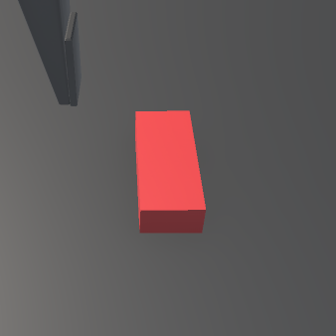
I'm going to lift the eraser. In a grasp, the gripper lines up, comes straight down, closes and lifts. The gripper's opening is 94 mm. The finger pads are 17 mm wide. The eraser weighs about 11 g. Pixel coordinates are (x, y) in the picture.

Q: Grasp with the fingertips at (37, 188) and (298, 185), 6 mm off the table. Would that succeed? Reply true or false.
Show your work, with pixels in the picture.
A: Way in: clear.
The fingers overlap it by 6 mm from their tips.
Width at the pads: 21 mm
Once gripped, the pads press on it head-on.
Weight: about 11 g
Center of mass: (166, 167), 10 mm horizontally from the middle of where it's gripped
The pads can hold that.
Answer: true
